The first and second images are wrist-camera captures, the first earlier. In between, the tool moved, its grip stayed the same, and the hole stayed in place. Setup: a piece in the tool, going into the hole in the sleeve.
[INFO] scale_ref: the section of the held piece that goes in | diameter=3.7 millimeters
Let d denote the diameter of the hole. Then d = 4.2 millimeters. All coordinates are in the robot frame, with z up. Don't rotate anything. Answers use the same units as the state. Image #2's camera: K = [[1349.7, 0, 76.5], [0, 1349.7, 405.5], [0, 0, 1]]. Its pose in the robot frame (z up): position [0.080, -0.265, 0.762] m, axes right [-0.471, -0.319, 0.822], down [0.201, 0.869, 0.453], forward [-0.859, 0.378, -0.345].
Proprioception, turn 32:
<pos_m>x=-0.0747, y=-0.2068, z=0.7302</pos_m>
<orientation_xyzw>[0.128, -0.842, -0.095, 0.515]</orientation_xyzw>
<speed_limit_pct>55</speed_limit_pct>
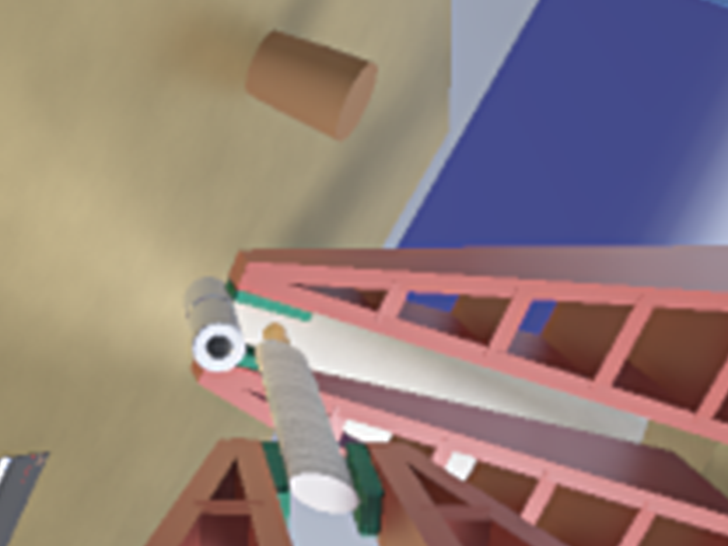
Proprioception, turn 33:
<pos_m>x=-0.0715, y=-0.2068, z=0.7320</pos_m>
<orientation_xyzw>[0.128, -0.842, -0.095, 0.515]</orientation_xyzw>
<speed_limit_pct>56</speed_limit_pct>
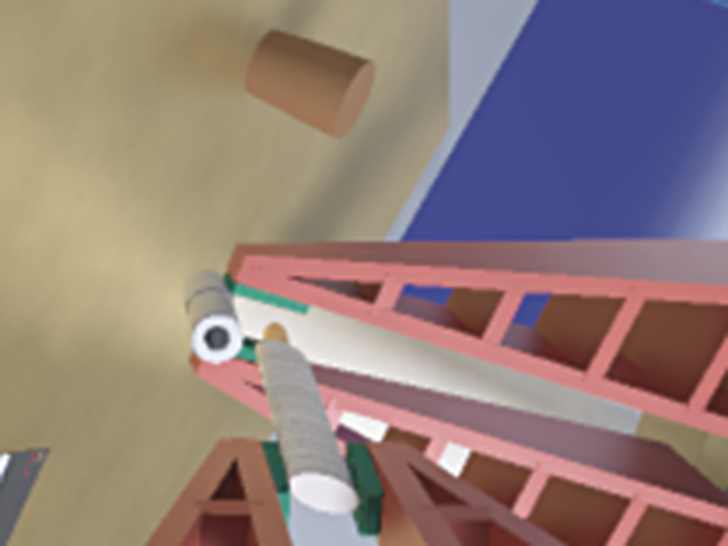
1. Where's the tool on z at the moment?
0.7320
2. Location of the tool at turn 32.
x=-0.0747, y=-0.2068, z=0.7302
